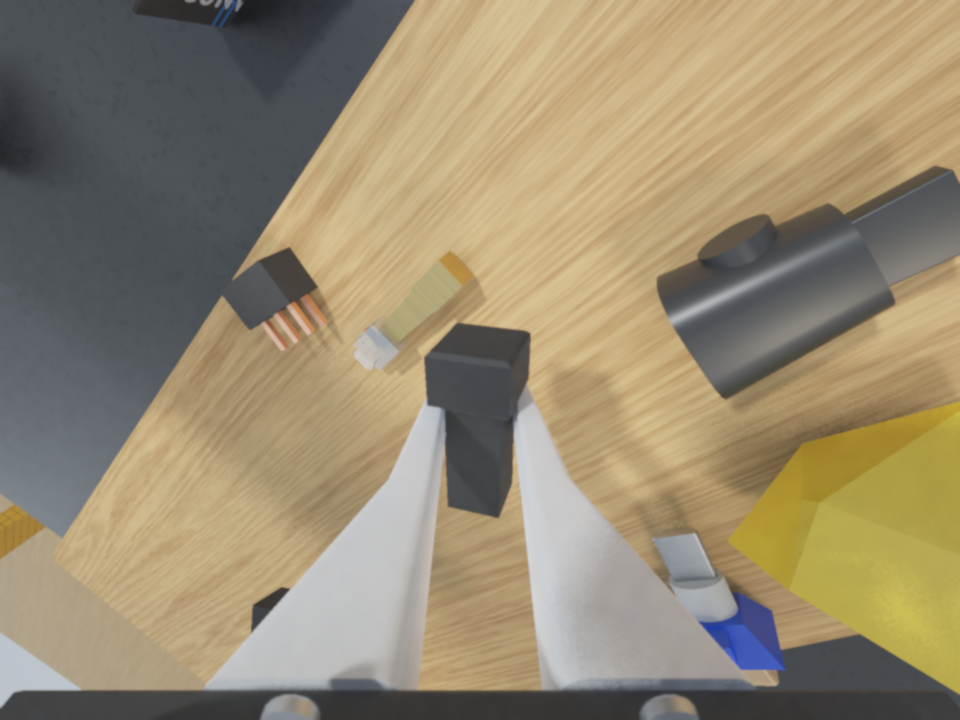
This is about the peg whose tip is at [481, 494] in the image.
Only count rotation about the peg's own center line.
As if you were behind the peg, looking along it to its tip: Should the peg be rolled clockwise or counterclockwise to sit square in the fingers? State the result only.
counterclockwise
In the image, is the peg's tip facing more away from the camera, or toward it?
away
